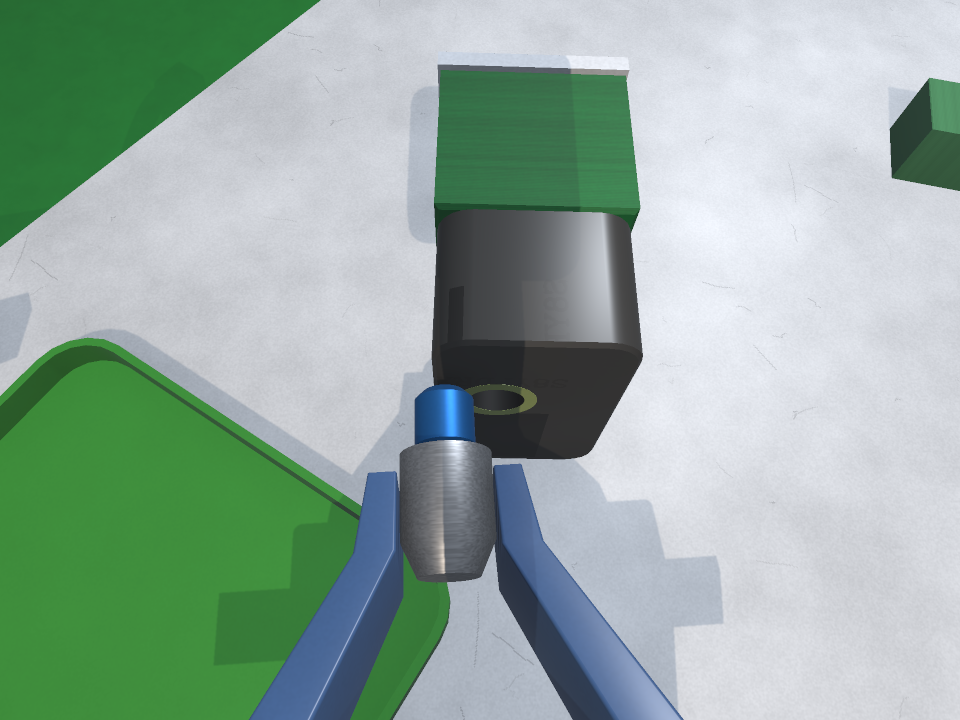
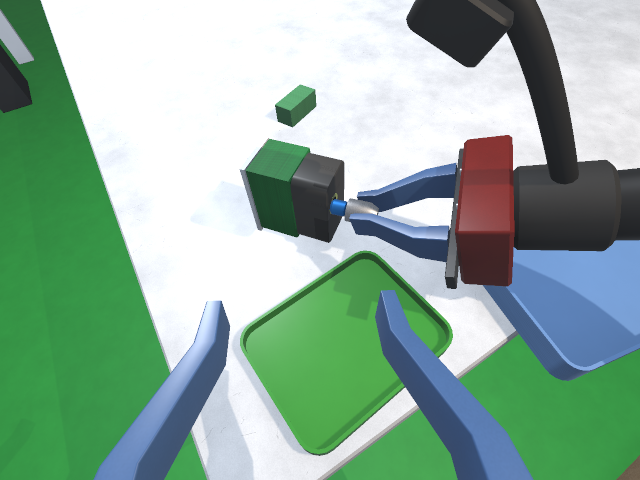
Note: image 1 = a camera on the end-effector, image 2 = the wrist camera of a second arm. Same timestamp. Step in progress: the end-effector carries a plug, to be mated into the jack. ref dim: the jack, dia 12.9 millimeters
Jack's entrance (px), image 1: (496, 400)
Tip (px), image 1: (443, 392)
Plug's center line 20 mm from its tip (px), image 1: (446, 483)
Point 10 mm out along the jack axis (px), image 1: (496, 441)
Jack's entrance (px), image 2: (333, 203)
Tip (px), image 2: (331, 206)
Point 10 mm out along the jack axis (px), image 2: (344, 206)
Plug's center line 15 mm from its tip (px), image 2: (348, 209)
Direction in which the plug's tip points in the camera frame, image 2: [-0.95, -0.23, 0.22]
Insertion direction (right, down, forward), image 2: [-0.93, -0.28, 0.25]
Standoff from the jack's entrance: 0.0026 m
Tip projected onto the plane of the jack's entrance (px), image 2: (328, 205)
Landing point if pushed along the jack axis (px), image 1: (444, 381)
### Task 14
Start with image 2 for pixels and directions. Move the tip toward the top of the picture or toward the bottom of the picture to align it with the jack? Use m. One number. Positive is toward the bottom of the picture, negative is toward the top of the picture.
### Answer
-0.0025
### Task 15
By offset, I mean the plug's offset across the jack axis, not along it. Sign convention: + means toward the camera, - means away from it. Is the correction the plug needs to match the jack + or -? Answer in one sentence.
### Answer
The correction is -.
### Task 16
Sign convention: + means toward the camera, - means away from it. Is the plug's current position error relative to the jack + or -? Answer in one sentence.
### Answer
The error is +.
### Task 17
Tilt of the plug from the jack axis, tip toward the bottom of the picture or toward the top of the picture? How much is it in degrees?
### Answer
3 degrees down
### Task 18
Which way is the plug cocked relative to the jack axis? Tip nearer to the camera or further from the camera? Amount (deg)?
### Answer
2 degrees nearer
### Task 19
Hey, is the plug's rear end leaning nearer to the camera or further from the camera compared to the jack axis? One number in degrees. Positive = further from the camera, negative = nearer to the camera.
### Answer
+2
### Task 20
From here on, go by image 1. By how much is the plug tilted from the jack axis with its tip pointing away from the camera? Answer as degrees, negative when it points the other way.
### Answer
0
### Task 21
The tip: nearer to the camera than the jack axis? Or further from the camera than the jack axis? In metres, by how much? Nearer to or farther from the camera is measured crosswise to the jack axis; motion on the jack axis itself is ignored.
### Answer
0.0105 m nearer
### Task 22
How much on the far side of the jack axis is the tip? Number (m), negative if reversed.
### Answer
-0.0105
